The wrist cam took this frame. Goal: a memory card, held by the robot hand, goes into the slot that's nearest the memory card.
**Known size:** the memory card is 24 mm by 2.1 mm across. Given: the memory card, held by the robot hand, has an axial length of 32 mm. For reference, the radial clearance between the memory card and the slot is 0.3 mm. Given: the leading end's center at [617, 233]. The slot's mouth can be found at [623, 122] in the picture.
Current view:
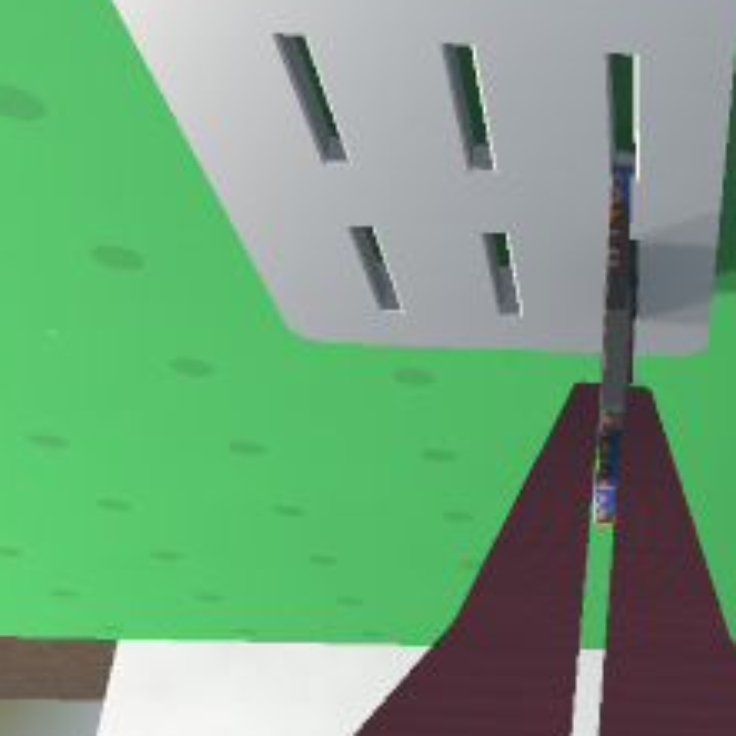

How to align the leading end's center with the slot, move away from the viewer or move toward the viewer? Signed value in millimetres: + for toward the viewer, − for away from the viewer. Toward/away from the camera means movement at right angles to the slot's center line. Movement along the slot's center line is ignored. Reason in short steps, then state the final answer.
Leading end at [617, 233], slot at [623, 122]
Gap along the axis ≈ 15.1 mm
Pushed straight in, it lands at [624, 127]
Its miss has a component of 5.5 px away from the viewer
Scale that way ≈ 4.89 px/mm
Offset = 5.5 / 4.89 = 1.1 mm
=> +1.1
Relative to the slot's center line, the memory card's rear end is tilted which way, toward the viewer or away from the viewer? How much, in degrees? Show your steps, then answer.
Leading end at [617, 233]
30 mm back along its center line: [608, 454]
If it were straight, that would be at [603, 472]
The difference has a component of 15.5 px toward the viewer
At about 3.45 px/mm, that's 15.5 / 3.45 = 4.5 mm
Its rear end leans asin(4.5 / 30) = 9° that way, so its leading end points away from the viewer
=> toward, 9 degrees
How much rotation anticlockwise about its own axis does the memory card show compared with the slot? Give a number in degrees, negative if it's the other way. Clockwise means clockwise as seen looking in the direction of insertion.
-3
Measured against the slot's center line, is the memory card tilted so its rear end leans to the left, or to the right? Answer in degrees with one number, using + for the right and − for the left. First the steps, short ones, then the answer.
Leading end at [617, 233]
30 mm back along its center line: [608, 454]
If it were straight, that would be at [603, 472]
The difference has a component of 4.3 px to the right
At about 9.55 px/mm, that's 4.3 / 9.55 = 0.5 mm
Its rear end leans asin(0.5 / 30) = 1° that way, so its leading end points to the left
=> +1
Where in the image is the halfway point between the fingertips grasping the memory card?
[611, 400]
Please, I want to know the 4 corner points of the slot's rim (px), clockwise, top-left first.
[609, 55], [633, 57], [635, 179], [613, 178]
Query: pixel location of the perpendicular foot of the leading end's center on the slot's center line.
[616, 228]
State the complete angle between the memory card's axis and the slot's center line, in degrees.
9 degrees
